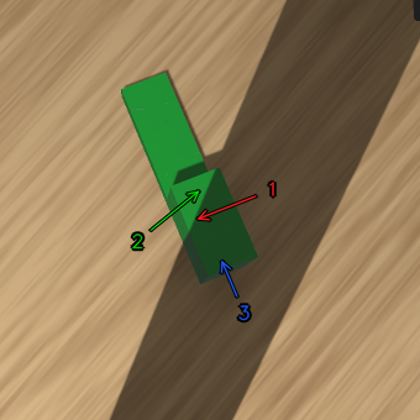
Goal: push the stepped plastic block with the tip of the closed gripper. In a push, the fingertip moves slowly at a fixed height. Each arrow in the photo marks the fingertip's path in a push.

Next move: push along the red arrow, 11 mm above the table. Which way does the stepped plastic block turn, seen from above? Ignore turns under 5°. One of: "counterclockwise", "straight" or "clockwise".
clockwise
